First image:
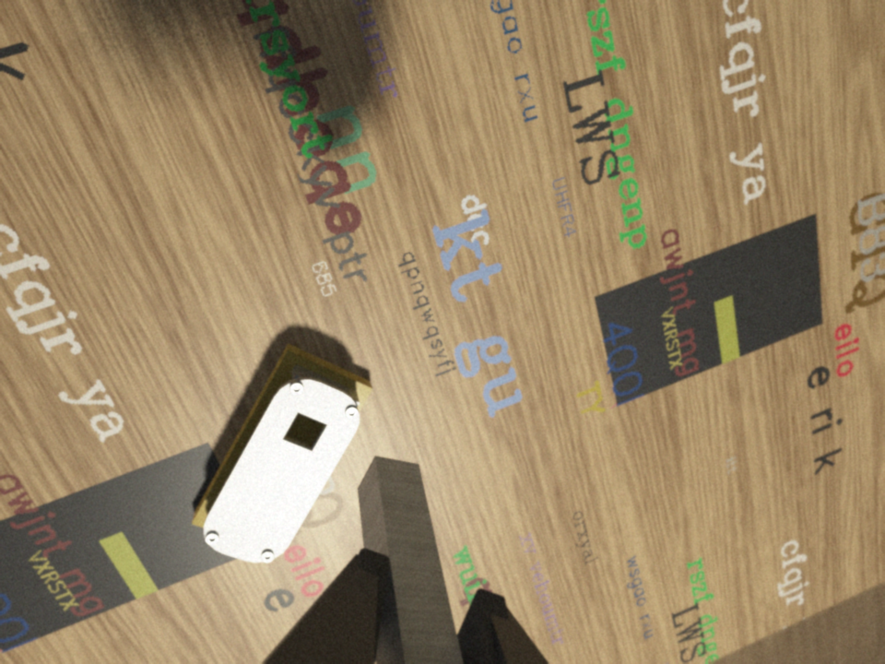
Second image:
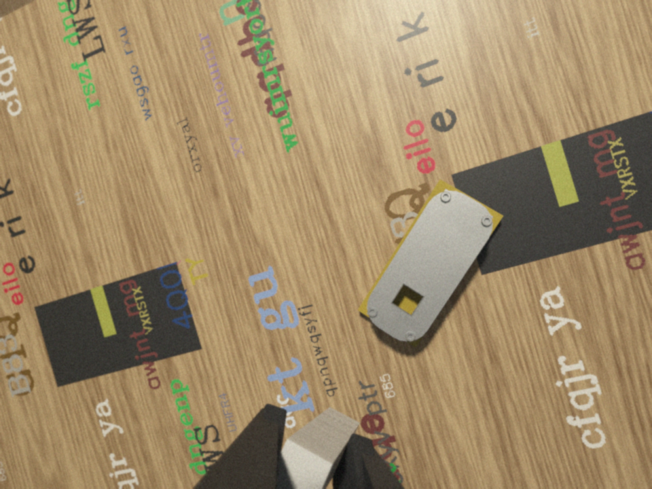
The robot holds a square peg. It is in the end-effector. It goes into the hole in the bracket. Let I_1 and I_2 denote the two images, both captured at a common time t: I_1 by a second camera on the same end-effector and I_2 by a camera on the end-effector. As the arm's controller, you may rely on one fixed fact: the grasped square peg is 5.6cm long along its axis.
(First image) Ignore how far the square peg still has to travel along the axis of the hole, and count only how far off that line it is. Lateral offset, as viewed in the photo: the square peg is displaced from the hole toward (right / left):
Right
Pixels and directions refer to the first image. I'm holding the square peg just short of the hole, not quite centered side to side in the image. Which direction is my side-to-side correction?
Leftward.
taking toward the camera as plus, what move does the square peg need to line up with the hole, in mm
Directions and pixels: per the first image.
-28.6 mm
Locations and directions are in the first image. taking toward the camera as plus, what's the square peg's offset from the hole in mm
+28.6 mm
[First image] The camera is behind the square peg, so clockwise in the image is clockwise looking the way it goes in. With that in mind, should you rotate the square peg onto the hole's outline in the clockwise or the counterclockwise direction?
Rotate it in the clockwise direction.
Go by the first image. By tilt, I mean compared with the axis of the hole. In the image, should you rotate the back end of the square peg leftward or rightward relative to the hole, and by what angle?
Rightward, 3°
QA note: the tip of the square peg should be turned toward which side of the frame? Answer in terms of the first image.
Left
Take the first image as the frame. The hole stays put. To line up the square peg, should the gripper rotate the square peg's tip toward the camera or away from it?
Rotate the tip 16° away from the camera.
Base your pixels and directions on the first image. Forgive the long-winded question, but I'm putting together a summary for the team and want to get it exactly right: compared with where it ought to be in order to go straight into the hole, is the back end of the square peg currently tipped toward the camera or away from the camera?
Away
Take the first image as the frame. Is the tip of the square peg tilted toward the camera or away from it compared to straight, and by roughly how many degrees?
Toward the camera, 16°
